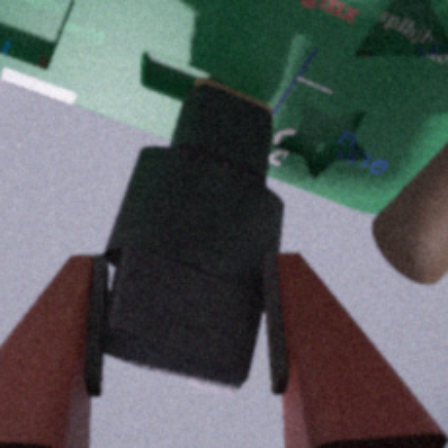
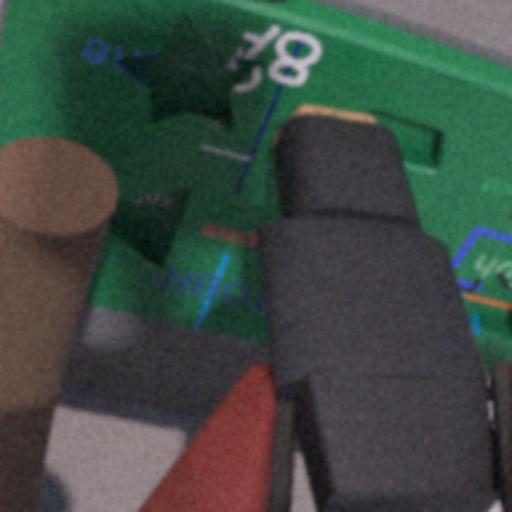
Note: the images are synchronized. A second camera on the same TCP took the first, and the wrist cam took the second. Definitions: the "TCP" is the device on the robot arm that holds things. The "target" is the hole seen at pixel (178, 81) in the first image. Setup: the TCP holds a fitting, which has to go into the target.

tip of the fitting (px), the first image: (229, 104)
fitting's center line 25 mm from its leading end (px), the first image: (216, 166)
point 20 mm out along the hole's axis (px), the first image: (173, 133)
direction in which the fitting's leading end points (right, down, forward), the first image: [0.18, -0.65, 0.74]
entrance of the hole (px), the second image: (397, 140)
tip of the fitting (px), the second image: (330, 127)
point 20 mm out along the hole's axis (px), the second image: (405, 210)
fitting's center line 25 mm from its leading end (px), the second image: (351, 221)
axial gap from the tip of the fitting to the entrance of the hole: 1.4 mm
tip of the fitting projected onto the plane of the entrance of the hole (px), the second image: (330, 122)
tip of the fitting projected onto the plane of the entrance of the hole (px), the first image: (229, 100)

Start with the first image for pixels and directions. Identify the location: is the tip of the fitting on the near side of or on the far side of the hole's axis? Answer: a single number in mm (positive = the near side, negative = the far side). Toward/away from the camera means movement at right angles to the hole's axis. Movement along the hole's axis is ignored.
-4.9

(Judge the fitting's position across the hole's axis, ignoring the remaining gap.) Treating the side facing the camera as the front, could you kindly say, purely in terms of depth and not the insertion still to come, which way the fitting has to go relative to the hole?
Toward the front

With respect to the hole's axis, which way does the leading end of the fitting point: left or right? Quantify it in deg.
7° right

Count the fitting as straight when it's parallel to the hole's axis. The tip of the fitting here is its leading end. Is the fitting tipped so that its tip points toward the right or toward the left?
Its tip points toward the right.

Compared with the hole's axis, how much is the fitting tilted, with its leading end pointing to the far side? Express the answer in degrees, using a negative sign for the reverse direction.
3

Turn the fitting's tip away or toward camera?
toward
